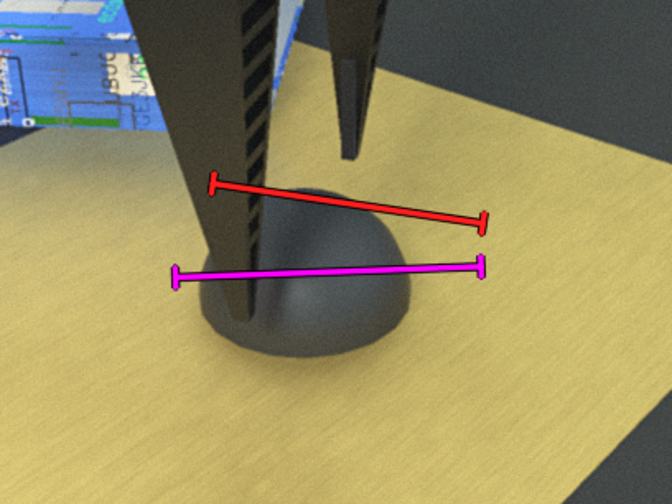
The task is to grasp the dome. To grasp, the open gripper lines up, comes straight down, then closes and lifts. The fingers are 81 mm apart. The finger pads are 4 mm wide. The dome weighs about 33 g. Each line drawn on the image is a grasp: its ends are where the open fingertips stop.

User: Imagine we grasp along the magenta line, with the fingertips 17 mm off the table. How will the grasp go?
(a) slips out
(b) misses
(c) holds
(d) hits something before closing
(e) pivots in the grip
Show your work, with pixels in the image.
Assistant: Open fingertips: (175, 277) and (481, 266)
Way in: clear.
The fingers overlap it by 10 mm from their tips.
They meet a corner or a slope.
That's too steep for friction to hold.
Answer: a
